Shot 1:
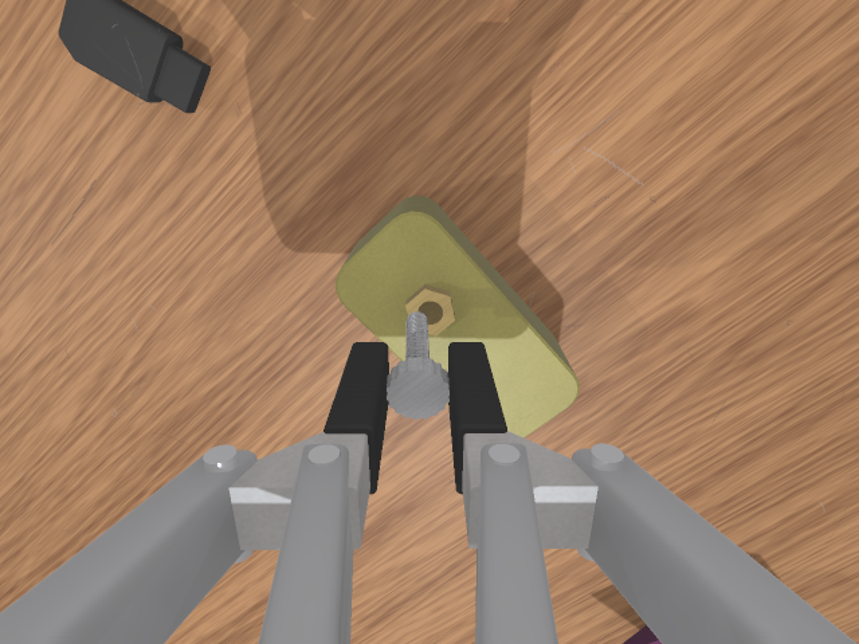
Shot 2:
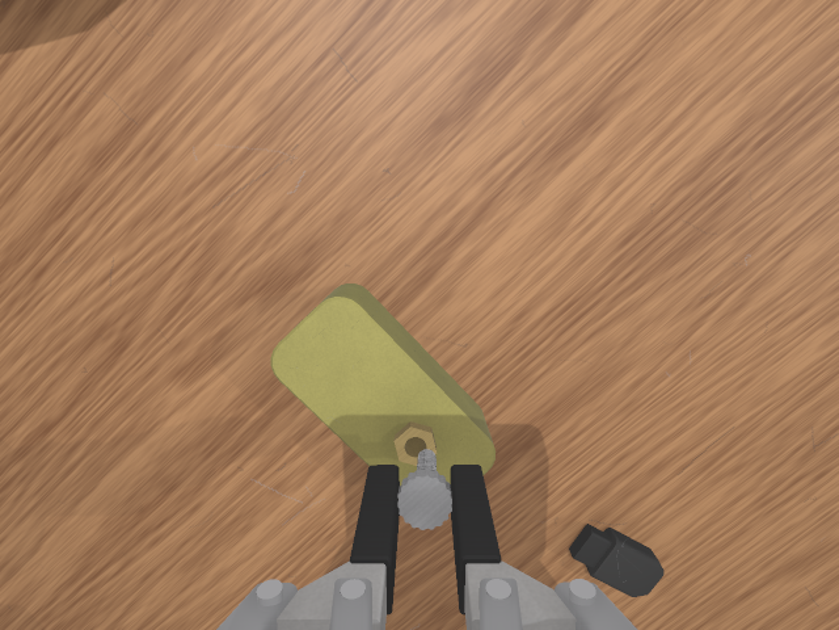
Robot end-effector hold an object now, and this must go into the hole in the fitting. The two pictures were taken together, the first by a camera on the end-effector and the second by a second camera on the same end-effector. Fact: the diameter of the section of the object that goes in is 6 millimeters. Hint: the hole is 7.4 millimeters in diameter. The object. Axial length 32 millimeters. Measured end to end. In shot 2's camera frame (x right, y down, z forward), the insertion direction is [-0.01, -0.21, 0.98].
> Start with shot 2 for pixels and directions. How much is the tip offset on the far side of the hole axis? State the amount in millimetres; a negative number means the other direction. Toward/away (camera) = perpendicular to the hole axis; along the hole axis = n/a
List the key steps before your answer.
Shot 2: tip at [427, 457], hole at [415, 447]
Shot 1: tip at [416, 320], hole at [430, 313]
Let g be the gap along the axis, d the offset away from shot 2's camera, and s the offset to the right in shot 2
s ≈ 3.7 mm
In shot 2 it looks 3.3 mm out along the axis: 0.47 g + 0.88 d - 0.02 s = 3.3
In shot 1 it looks 2.1 mm out along the axis: 0.37 g - 0.93 d + 0.03 s = 2.1
Solving: g = 6.4 mm, d = 0.4 mm
So: 0.4

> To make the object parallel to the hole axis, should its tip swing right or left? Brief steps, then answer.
Tip at [427, 457]
30 mm back along its center line: [425, 500]
If it were straight, that would be at [430, 516]
The difference has a component of 4.6 px left
At about 3.85 px/mm, that's 4.6 / 3.85 = 1.2 mm
Its back end leans asin(1.2 / 30) = 2° that way, so its tip points right
So: left

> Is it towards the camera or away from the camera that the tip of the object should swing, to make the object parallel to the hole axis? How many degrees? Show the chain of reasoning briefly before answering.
If it were straight, the object would be seen about 29° from end-on
It's seen about 20° from end-on
Its back end leans 29 - 20 = 9° towards the camera, so its tip points away from the camera
So: towards, 9°

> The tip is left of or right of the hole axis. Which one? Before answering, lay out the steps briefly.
Tip at [427, 457], hole at [415, 447]
Gap along the axis ≈ 6.4 mm
Pushed straight in, it lands at [426, 448]
Its miss has a component of 11.0 px right
Scale that way ≈ 2.98 px/mm
Offset = 11.0 / 2.98 = 3.7 mm
So: right
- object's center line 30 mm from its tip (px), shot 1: [418, 390]
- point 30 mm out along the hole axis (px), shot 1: [429, 361]
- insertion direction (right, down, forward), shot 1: [0.01, -0.39, 0.92]
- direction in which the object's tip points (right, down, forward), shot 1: [-0.03, -0.53, 0.85]
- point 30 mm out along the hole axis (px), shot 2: [415, 500]
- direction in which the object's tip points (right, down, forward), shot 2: [0.03, -0.06, 1.00]
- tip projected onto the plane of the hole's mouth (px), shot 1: [417, 311]

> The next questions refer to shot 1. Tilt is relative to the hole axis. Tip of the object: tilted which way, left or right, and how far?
3° to the left

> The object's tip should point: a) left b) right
b
